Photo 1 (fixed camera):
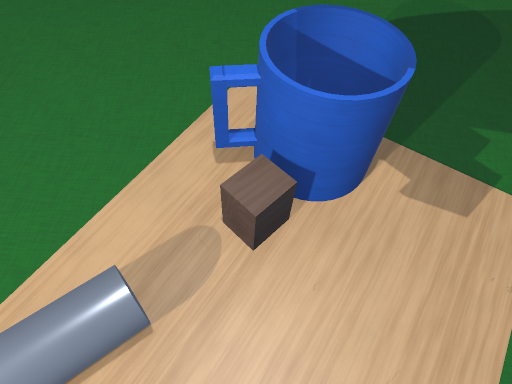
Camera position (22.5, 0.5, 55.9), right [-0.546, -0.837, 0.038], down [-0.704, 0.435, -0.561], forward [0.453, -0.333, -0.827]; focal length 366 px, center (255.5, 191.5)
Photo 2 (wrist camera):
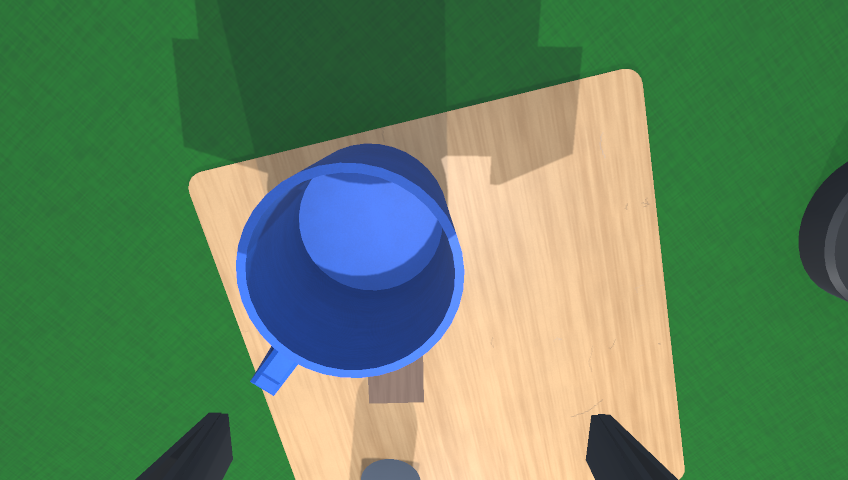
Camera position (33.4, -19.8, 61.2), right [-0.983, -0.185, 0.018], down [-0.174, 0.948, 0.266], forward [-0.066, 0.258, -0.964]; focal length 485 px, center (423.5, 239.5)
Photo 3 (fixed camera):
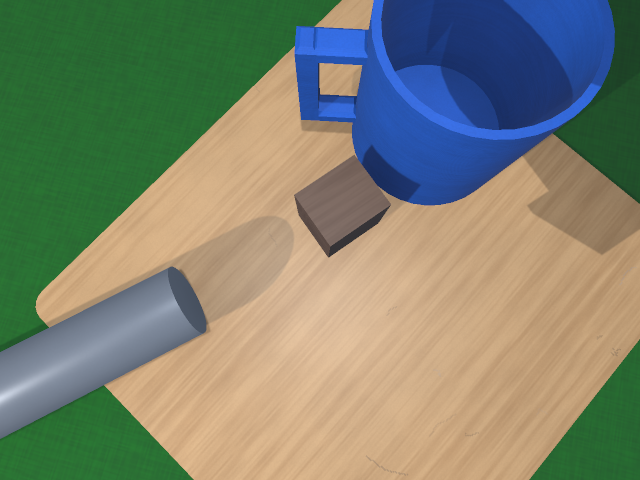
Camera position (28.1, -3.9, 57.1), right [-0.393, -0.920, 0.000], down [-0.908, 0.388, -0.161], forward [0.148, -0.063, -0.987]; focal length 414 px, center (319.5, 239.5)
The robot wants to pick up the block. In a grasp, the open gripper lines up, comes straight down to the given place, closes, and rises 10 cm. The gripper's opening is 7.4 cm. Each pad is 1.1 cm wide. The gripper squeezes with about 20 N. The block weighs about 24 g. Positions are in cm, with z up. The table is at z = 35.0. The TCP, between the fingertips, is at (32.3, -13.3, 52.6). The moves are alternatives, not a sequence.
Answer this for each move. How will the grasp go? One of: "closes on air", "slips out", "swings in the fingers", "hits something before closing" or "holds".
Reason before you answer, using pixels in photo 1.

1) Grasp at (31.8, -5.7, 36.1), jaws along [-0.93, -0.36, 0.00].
Open fingertips: (198, 191) and (294, 254)
Their height above the table: 1.1 cm
Way in: clear.
The fingers overlap it by 3.1 cm from their tips.
Width at the pads: 2.9 cm
Once gripped, the pads press on it about 5° from head-on.
Weight: about 24 g
Center of mass: (257, 203), 1.2 cm horizontally from the middle of where it's gripped
The pads can hold that.
Answer: holds

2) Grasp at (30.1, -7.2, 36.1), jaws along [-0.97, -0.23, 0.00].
Open fingertips: (238, 195) and (329, 271)
Their height above the table: 1.1 cm
Way in: clear.
The fingers overlap it by 3.1 cm from their tips.
Width at the pads: 2.7 cm
Once gripped, the pads press on it head-on.
Weight: about 24 g
Center of mass: (257, 203), 0.1 cm horizontally from the middle of where it's gripped
The pads can hold that.
Answer: holds

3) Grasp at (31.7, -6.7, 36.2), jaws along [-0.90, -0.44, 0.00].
Open fingertips: (210, 189) and (312, 243)
Their height above the table: 1.2 cm
Way in: clear.
The fingers overlap it by 3.0 cm from their tips.
Width at the pads: 3.0 cm
Once gripped, the pads press on it about 10° from head-on.
Weight: about 24 g
Center of mass: (257, 203), 0.2 cm horizontally from the middle of where it's gripped
The pads can hold that.
Answer: holds

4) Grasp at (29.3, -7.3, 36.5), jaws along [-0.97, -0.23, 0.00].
Open fingertips: (246, 199) and (341, 278)
Their height above the table: 1.5 cm
Way in: a finger hits the block at (240, 179).
Answer: hits something before closing

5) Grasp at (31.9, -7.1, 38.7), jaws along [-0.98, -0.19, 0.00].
Open fingertips: (222, 150) and (314, 227)
Their height above the table: 3.7 cm
Way in: clear.
The fingers overlap it by 0.5 cm from their tips.
Width at the pads: 2.8 cm
Once gripped, the pads press on it head-on.
Weight: about 24 g
Center of mass: (257, 203), 0.4 cm horizontally from the middle of where it's gripped
The pads can hold that.
Answer: holds

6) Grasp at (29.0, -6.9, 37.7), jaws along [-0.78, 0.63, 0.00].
Open fingertips: (287, 300) and (293, 182)
Their height above the table: 2.7 cm
Way in: a finger hits the mug at (323, 96).
Answer: hits something before closing

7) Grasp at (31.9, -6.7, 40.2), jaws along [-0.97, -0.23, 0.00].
Open fingertips: (214, 137) and (315, 216)
Their height above the table: 5.2 cm
Way in: clear.
Between the pads: nothing. They close 1.0 cm short of it.
Answer: closes on air
